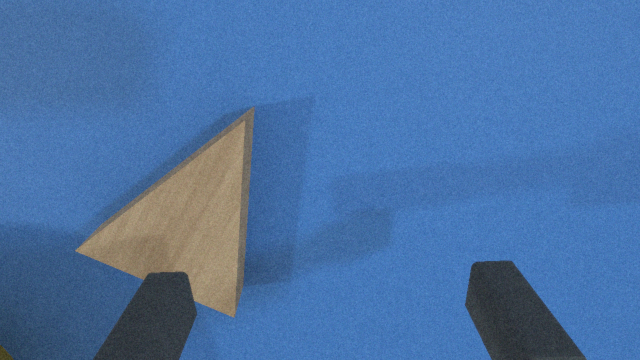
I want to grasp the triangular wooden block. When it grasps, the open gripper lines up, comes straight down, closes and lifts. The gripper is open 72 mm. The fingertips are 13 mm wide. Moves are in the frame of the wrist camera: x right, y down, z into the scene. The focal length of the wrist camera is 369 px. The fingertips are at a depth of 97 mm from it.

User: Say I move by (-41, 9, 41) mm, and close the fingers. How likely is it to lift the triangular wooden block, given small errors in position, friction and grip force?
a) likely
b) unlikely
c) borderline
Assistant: c

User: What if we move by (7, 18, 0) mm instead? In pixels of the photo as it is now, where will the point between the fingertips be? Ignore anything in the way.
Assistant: (356, 357)

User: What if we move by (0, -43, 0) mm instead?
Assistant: (329, 124)

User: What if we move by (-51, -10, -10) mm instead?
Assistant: (115, 260)

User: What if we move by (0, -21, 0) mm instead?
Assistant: (329, 208)

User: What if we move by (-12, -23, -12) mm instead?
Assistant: (278, 203)
